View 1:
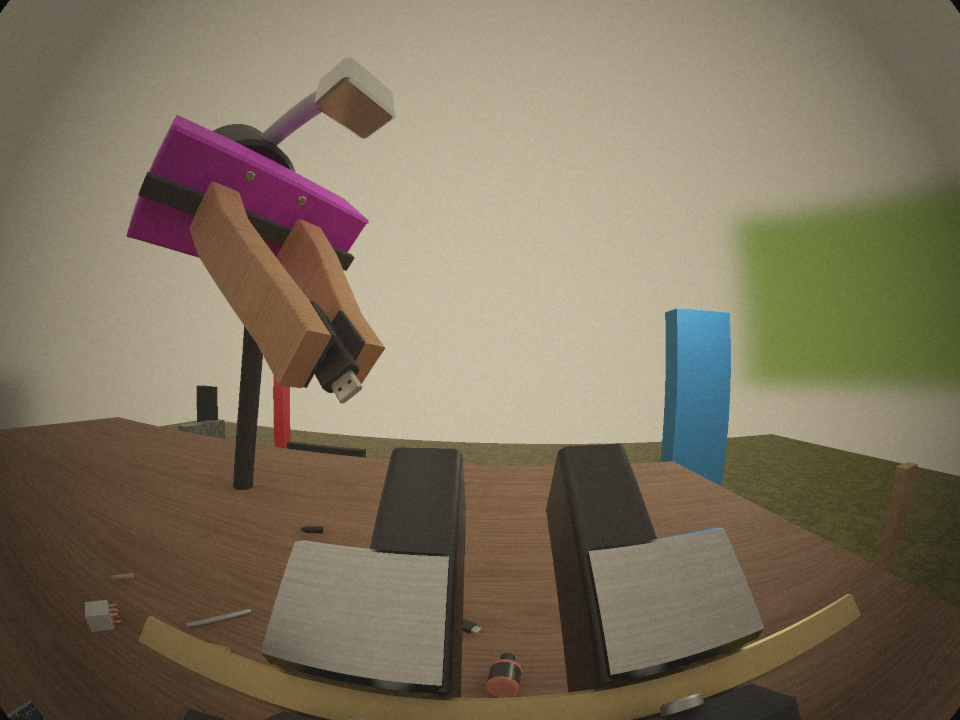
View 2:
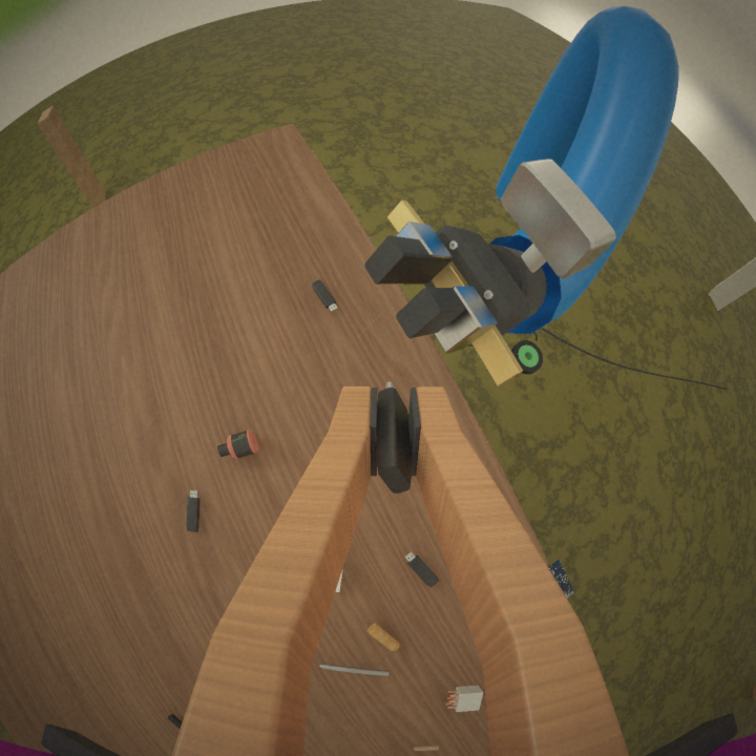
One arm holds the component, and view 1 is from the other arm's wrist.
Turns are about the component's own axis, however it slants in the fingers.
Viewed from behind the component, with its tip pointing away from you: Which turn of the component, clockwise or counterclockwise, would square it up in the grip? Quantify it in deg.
27° clockwise
